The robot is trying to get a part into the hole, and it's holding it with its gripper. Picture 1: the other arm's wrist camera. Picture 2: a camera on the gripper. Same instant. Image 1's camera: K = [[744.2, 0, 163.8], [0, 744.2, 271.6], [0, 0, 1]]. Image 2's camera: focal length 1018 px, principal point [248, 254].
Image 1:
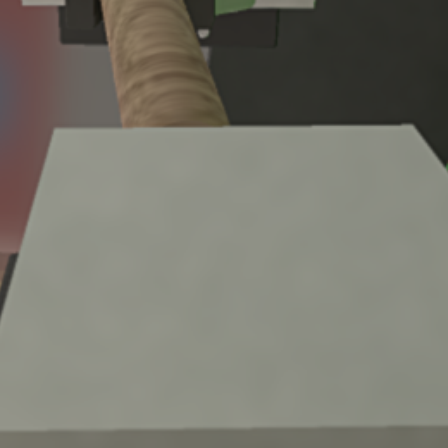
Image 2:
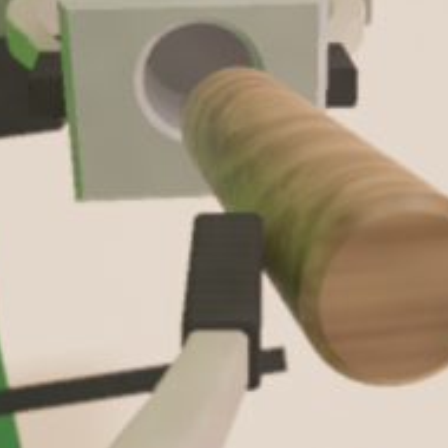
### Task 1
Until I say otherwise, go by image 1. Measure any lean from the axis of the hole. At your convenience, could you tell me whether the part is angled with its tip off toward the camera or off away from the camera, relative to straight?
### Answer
Away
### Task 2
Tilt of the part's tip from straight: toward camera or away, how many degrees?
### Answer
Away, 9.2°
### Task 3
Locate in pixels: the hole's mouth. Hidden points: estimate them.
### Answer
[223, 221]
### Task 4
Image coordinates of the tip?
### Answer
[184, 161]
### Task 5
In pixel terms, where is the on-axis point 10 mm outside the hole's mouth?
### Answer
[219, 197]
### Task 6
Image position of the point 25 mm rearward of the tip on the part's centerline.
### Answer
[169, 108]
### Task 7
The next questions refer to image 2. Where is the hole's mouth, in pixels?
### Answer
[200, 82]
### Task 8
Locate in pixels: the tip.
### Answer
[236, 124]
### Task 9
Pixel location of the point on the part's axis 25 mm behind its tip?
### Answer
[260, 148]
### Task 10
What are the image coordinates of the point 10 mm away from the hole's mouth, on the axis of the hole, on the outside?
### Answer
[202, 94]
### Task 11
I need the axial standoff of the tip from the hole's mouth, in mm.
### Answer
29.7
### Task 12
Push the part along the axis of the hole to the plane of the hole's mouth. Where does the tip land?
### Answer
[228, 83]
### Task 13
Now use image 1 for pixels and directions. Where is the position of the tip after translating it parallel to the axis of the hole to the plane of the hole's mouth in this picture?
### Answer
[189, 224]
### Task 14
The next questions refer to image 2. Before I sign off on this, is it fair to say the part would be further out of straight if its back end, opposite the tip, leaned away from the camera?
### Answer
No
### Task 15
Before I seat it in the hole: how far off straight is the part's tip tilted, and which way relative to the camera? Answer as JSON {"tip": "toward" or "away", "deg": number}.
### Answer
{"tip": "away", "deg": 7.3}
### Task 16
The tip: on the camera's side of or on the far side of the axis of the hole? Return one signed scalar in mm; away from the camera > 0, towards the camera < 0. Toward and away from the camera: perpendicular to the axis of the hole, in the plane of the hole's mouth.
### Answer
1.7
